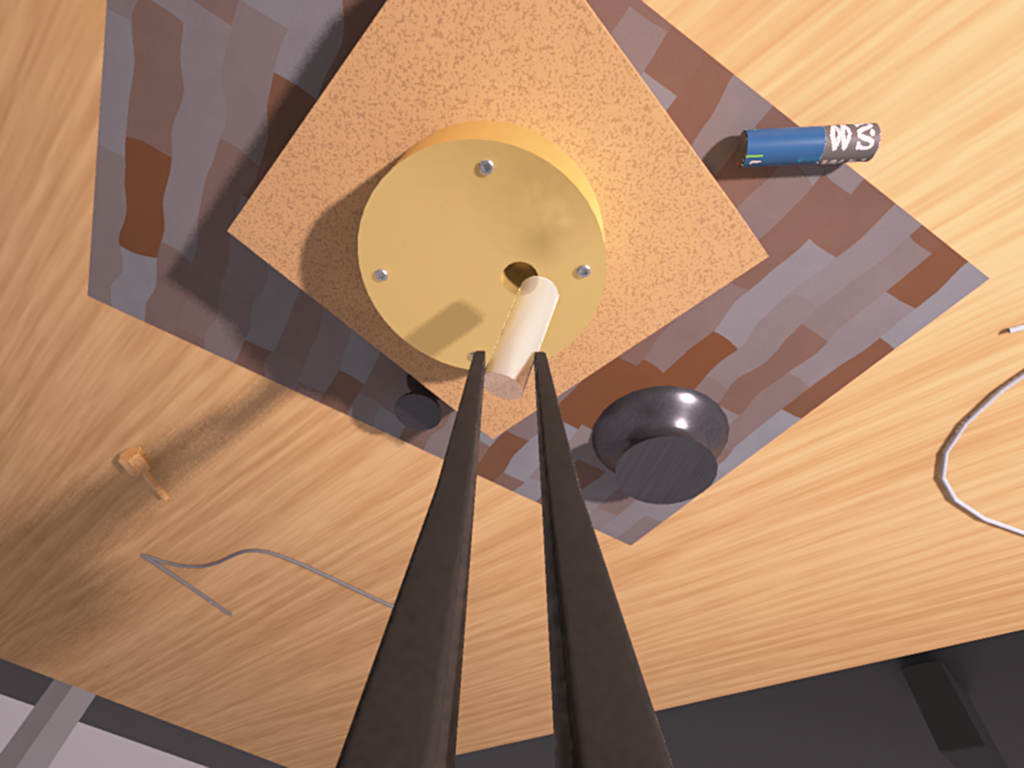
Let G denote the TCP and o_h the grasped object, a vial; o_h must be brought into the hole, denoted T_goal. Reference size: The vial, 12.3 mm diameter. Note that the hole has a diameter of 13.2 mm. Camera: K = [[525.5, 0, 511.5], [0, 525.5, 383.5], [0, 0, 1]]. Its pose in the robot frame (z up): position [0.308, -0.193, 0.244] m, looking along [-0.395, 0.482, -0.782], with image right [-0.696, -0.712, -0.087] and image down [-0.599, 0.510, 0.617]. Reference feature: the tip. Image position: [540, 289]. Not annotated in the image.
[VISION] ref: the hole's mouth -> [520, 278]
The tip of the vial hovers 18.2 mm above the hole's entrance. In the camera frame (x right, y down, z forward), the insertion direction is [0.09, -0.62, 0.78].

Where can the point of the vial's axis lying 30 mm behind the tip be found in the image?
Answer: [511, 362]
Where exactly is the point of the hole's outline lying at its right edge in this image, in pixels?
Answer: [538, 281]
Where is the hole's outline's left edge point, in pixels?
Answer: [501, 276]
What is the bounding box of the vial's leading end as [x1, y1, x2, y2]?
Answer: [523, 276, 557, 302]
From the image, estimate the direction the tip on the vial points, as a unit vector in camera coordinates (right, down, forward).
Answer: [0.30, -0.79, 0.53]
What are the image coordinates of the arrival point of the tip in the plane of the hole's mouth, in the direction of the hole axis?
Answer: [542, 264]
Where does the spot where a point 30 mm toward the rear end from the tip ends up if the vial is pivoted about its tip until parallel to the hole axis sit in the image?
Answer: [535, 342]
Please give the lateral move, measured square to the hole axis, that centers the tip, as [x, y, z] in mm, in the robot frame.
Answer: [1.3, 9.6, 0.0]
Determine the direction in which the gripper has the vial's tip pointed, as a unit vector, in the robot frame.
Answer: [0.05, -0.36, -0.93]
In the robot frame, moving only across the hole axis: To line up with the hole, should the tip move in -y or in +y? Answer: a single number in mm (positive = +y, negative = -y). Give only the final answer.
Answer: +9.6
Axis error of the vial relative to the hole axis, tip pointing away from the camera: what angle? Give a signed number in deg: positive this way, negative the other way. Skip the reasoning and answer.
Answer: -18.5
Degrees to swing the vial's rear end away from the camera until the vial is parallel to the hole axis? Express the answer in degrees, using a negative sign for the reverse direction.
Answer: -18.5
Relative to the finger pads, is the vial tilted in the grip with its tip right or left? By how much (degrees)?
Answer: right, 17.2 degrees
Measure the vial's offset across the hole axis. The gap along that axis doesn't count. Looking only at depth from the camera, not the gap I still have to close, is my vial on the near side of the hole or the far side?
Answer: It's on the near side.
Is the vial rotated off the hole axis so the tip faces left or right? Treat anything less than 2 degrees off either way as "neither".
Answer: right
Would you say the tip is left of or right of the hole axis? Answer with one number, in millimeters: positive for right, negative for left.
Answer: +7.2
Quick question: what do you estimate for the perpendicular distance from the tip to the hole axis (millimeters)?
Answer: 9.7 mm
